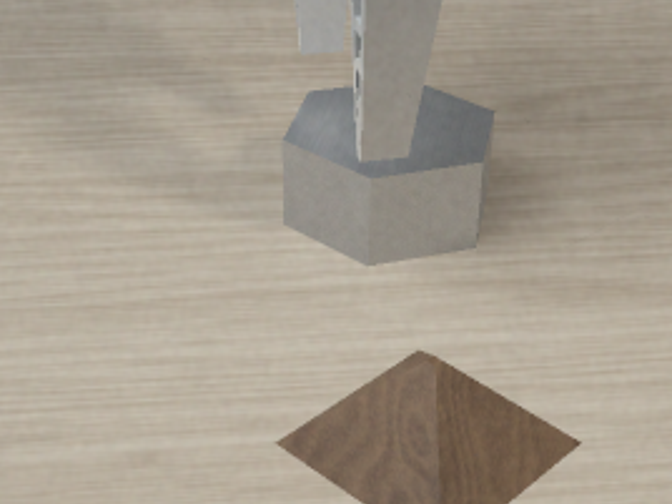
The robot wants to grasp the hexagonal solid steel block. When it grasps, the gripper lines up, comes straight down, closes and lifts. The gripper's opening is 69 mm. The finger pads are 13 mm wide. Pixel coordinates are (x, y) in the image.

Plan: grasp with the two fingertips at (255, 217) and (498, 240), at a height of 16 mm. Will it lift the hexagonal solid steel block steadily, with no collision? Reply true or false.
false
